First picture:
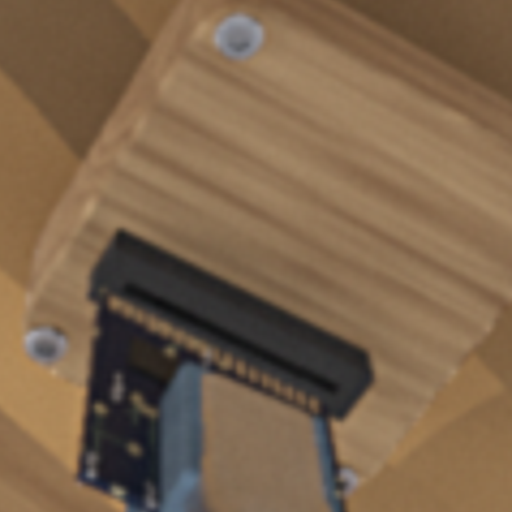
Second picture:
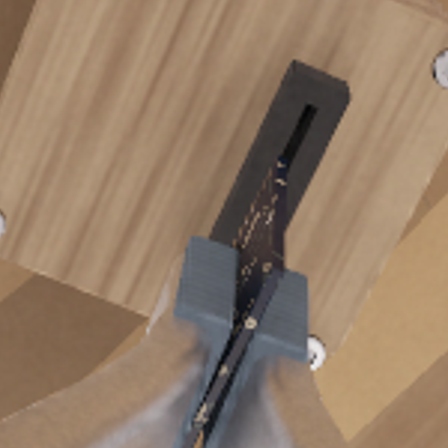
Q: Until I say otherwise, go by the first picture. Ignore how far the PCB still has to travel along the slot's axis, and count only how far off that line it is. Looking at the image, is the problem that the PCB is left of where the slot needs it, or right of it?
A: It's left of it.

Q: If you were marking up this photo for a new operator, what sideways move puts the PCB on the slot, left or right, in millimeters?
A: Right, 2.9 mm

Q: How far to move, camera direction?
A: 5.6 mm away from the camera.

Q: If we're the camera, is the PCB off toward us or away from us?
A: toward us

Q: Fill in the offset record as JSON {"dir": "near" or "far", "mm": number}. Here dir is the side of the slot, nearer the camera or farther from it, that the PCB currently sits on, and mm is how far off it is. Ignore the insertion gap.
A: {"dir": "near", "mm": 5.6}

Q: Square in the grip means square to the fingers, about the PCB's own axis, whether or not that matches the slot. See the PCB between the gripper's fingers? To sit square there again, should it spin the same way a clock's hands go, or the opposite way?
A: It should spin the opposite way to a clock's hands, by 3.9°.

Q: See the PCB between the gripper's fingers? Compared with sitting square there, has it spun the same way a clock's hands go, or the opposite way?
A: It has spun the same way as a clock's hands, by 3.9°.

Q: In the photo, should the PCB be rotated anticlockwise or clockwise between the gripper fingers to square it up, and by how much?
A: It should be rotated 3.9° anticlockwise between the fingers.
